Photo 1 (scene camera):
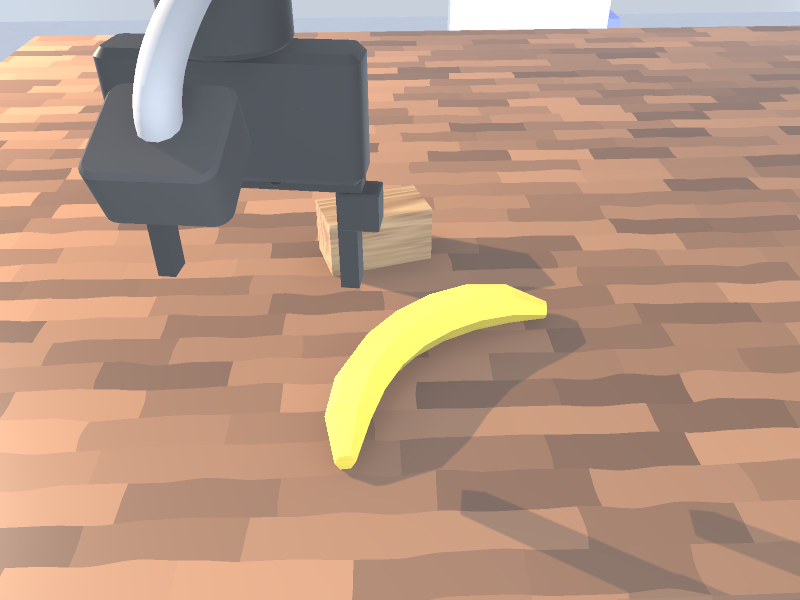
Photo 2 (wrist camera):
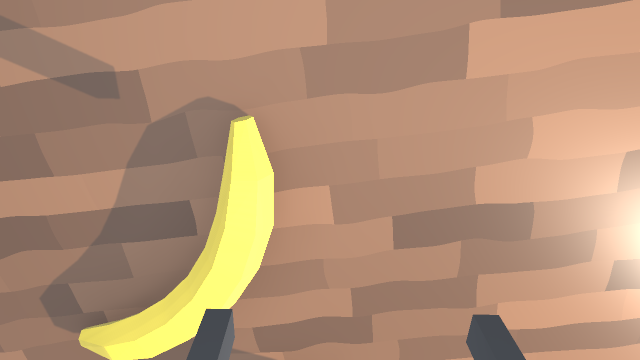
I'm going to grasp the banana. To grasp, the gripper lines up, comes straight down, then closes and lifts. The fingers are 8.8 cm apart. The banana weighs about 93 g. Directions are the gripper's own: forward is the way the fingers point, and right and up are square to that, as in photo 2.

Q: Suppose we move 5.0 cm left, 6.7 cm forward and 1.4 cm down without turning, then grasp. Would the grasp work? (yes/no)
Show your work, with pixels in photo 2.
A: Open fingertips: [170, 247] and [330, 251]
Their height above the table: 1.1 cm
Way in: clear.
The fingers overlap it by 1.7 cm from their tips.
Width at the pads: 4.0 cm
Once gripped, the pads press on it head-on.
Weight: about 93 g
Center of mass: [197, 279], 2.8 cm horizontally from the middle of where it's gripped
The pads can hold that.
Answer: yes

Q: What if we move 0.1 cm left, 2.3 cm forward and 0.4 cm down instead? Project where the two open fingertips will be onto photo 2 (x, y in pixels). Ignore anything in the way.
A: [244, 290] and [446, 294]

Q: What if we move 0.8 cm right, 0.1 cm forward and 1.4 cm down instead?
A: [256, 348] and [480, 352]

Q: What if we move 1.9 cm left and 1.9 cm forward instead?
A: [197, 286] and [406, 291]

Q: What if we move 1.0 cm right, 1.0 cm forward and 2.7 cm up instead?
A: [261, 246] and [498, 252]
